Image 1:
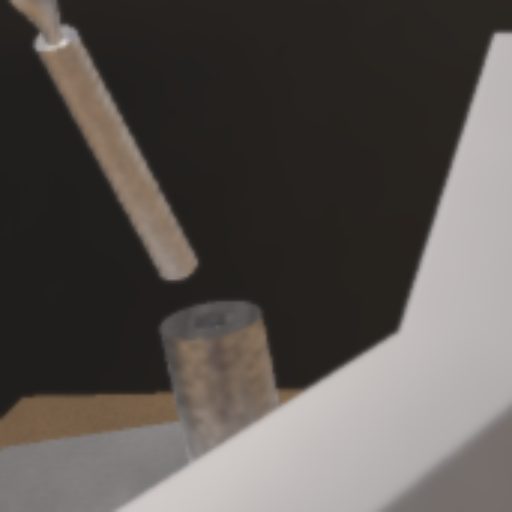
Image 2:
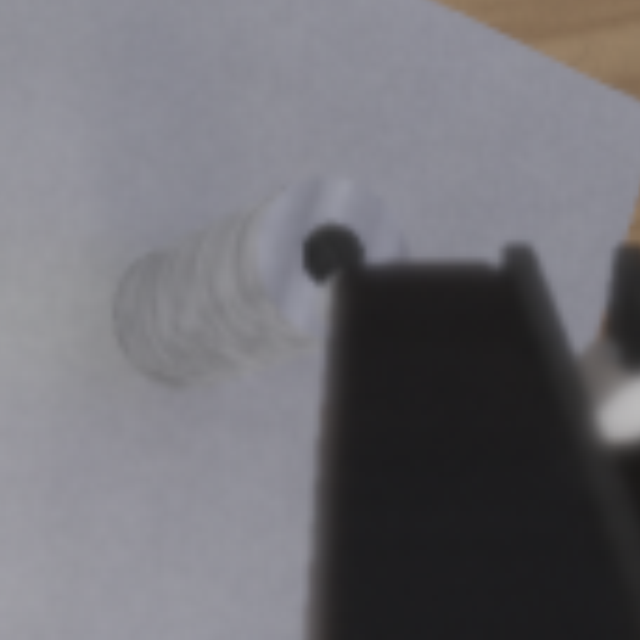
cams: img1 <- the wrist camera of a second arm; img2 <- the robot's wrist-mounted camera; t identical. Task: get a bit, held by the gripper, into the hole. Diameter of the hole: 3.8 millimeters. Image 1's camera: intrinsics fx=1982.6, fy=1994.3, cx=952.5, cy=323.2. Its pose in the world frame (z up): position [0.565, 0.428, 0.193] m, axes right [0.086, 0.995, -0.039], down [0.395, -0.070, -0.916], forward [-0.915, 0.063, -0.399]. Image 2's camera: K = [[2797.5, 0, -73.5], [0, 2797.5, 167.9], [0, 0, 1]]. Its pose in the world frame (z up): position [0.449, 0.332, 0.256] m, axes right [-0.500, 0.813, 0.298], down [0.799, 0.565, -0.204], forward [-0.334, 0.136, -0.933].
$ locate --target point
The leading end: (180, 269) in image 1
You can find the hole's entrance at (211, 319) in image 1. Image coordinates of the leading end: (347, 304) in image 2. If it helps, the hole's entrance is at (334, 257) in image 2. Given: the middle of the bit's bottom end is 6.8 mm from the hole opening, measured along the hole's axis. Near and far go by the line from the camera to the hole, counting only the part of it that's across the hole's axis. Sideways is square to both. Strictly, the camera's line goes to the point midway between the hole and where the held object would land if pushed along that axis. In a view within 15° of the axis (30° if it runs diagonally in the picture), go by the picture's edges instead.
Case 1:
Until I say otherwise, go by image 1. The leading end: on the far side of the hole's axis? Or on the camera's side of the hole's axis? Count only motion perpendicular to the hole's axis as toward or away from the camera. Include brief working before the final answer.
Image 1: leading end at (180, 269), hole at (211, 319)
Image 2: leading end at (347, 304), hole at (334, 257)
Let g be the gap along the axis, d the offset away from image 1's camera, and s the offset to the right in image 1
s ≈ -1.7 mm
In image 1 it looks 4.8 mm out along the axis: 0.93 g + 0.36 d = 4.8
In image 2 it looks 2.4 mm across the axis (down is positive): -0.81 d + 0.59 s = 2.4
Solving: g = 6.8 mm, d = -4.2 mm
=> Camera's side
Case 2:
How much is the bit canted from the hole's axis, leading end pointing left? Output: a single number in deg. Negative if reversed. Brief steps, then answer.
Leading end at (180, 269)
20 mm back along its center line: (82, 88)
If it were straight, that would be at (134, 48)
The difference has a component of 58.3 px left
At about 13.01 px/mm, that's 58.3 / 13.01 = 4.5 mm
Its back end leans asin(4.5 / 20) = 13° that way, so its leading end points right
=> -13
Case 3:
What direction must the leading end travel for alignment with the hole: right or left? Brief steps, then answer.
Leading end at (180, 269), hole at (211, 319)
Gap along the axis ≈ 6.8 mm
Pushed straight in, it lands at (195, 340)
Its miss has a component of 19.6 px left
Scale that way ≈ 11.78 px/mm
Offset = 19.6 / 11.78 = 1.7 mm
=> Right
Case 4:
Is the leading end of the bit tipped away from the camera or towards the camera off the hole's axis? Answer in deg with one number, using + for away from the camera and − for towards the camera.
17
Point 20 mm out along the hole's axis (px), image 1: (167, 109)
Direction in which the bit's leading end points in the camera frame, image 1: [0.13, 0.71, 0.69]
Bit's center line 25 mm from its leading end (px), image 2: (444, 337)
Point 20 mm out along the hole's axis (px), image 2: (521, 182)
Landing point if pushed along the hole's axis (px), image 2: (291, 324)
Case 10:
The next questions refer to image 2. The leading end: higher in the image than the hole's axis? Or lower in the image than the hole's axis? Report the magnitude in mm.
2.5 mm lower
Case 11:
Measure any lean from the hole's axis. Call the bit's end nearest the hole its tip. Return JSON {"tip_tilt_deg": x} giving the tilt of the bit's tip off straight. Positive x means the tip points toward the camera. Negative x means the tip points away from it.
{"tip_tilt_deg": -20}
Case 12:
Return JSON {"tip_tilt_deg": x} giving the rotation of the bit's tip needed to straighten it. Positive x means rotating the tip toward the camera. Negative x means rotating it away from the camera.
{"tip_tilt_deg": 20}
